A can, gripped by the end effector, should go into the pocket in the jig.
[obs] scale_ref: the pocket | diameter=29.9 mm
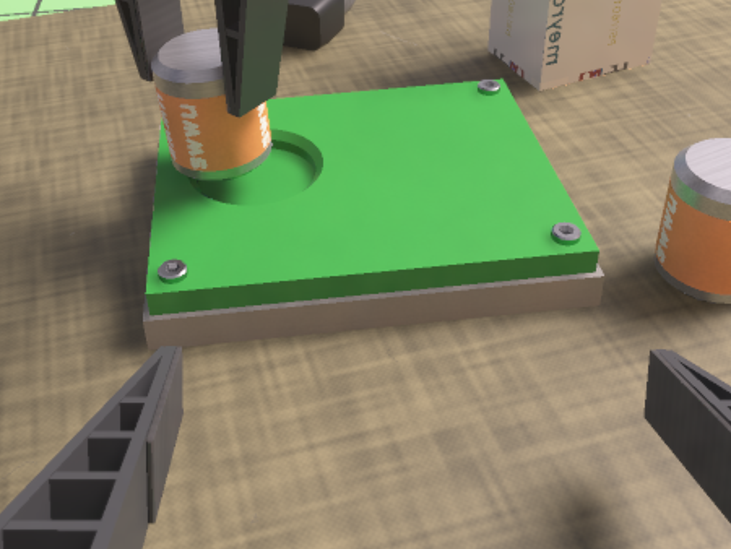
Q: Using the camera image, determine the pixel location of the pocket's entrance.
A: (255, 164)

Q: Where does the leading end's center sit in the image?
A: (223, 157)

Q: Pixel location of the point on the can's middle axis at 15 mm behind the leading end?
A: (213, 104)

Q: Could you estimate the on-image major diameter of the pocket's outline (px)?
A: 120 px

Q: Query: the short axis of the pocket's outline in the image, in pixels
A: 66 px

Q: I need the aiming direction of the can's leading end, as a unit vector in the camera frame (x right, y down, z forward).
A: [0.10, 0.82, 0.56]

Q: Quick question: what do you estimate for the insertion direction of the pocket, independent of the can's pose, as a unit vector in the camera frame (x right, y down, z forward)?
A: [0.05, 0.83, 0.56]

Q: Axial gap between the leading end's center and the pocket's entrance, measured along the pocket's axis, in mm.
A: 3.6 mm

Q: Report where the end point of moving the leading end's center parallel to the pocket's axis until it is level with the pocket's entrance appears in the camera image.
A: (224, 169)

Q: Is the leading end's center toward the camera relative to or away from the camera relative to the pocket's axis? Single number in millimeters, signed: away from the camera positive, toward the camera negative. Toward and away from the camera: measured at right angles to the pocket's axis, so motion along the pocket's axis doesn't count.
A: -0.7

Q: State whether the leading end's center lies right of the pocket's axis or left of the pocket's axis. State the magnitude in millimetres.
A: Left, 7.7 mm

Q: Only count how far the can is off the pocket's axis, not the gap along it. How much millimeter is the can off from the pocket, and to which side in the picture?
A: 7.7 mm to the left
